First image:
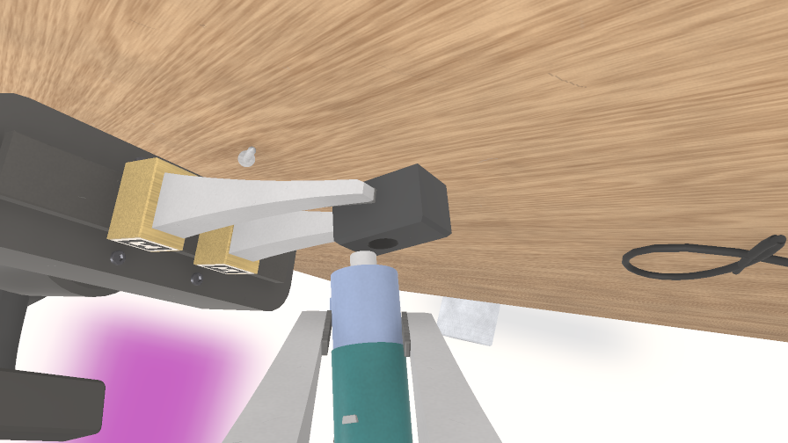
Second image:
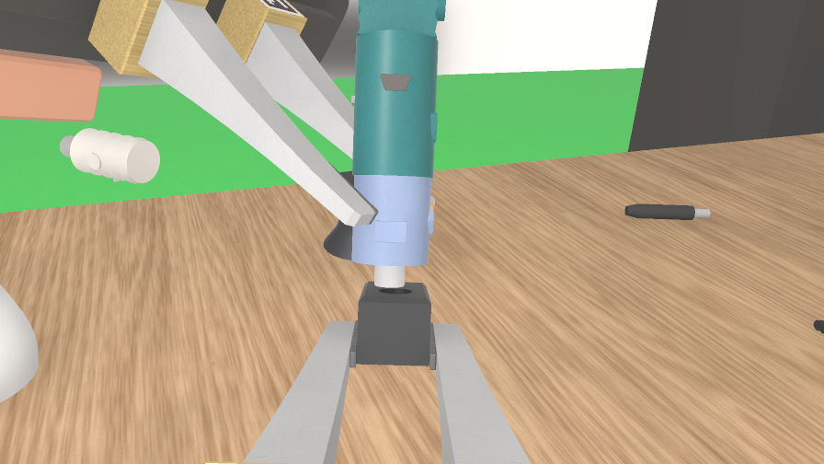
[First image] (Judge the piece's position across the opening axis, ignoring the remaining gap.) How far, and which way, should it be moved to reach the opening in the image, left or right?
5.8 mm right
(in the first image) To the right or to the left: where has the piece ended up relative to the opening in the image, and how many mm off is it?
To the left, 5.8 mm
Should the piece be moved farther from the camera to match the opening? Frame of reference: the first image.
No
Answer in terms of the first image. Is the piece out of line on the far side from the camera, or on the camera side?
On the far side from the camera, 1.8 mm.
